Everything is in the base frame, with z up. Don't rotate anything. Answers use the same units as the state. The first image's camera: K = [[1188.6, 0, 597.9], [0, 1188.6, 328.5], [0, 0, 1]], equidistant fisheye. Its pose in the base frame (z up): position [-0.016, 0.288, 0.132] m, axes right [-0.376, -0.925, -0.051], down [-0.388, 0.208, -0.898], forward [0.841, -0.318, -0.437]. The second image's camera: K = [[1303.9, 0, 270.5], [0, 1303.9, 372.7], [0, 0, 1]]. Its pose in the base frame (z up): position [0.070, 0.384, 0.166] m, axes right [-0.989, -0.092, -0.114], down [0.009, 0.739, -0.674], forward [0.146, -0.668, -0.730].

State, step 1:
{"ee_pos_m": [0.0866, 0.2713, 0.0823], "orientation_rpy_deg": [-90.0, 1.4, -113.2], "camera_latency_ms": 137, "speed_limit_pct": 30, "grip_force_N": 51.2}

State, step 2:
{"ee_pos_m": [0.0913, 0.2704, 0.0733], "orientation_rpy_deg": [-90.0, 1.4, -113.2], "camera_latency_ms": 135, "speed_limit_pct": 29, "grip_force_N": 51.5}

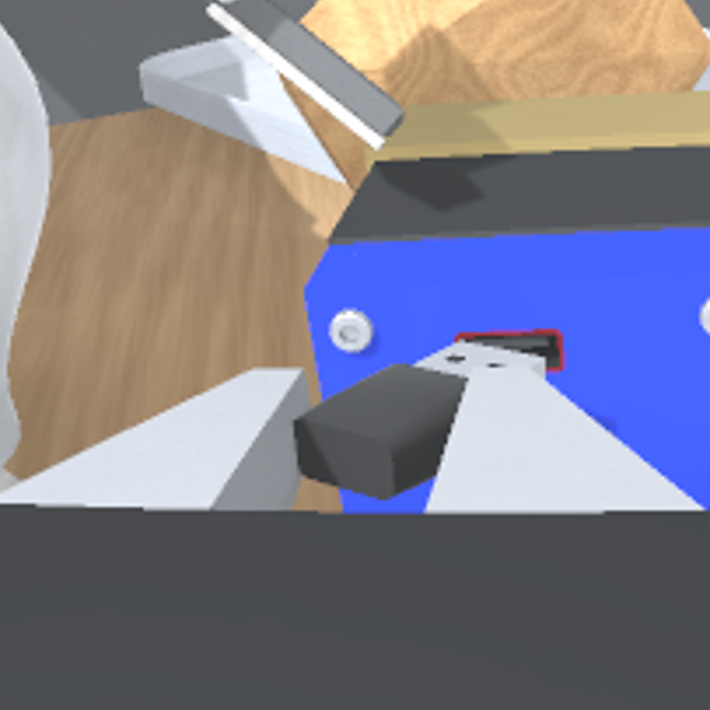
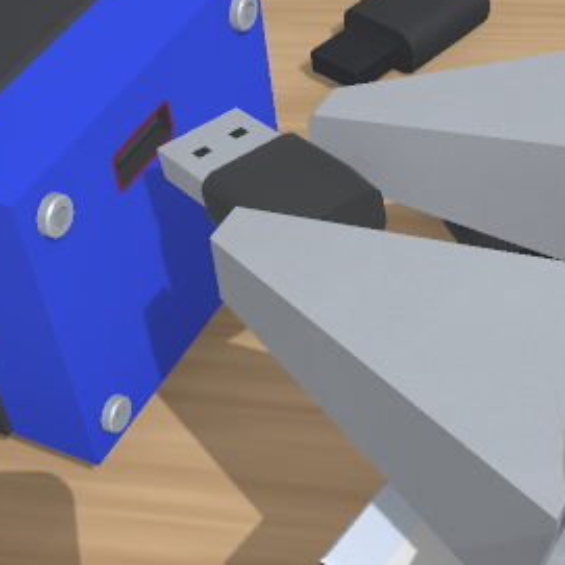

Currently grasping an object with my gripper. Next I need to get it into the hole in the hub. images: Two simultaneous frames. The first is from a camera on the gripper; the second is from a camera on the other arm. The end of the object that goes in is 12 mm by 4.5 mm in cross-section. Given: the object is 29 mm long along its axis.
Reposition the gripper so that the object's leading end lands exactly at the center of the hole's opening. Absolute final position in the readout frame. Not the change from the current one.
[0.0996, 0.2670, 0.0705]

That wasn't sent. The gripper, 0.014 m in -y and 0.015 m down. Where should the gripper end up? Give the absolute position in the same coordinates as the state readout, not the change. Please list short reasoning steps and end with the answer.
Now at [0.0913, 0.2704, 0.0733]
Move by [0.0000, -0.0140, -0.0150]
x: 0.0913 + 0.0000 = 0.0913
y: 0.2704 - 0.0140 = 0.2564
z: 0.0733 - 0.0150 = 0.0583
Answer: [0.0913, 0.2564, 0.0583]
